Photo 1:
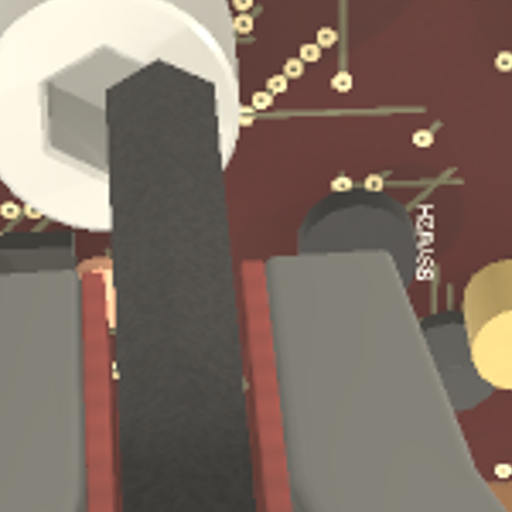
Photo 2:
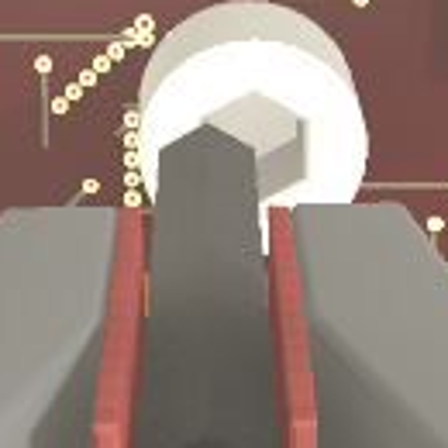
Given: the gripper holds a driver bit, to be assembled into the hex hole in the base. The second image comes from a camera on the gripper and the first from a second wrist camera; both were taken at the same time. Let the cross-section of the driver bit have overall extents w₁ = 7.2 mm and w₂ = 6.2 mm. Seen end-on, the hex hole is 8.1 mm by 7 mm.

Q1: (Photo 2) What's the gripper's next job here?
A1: Swing the driver bit's rear end 5° away from the viewer, pivoting on its tip. Shift the driver bit 3 mm to the right and 1 mm toward the viewer. Then guide it straight in.
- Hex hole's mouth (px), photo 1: (108, 116)
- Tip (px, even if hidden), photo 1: (161, 110)
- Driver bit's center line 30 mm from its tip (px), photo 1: (183, 428)
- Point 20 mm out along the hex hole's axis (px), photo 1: (107, 287)
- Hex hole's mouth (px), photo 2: (253, 152)
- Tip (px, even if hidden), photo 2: (207, 173)
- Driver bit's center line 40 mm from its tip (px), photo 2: (208, 401)
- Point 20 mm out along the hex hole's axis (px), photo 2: (268, 272)
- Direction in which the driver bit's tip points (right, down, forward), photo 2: [-0.08, -0.34, 0.94]
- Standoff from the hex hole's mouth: 1 mm
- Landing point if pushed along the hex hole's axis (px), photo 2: (206, 165)
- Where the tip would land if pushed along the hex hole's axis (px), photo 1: (161, 99)
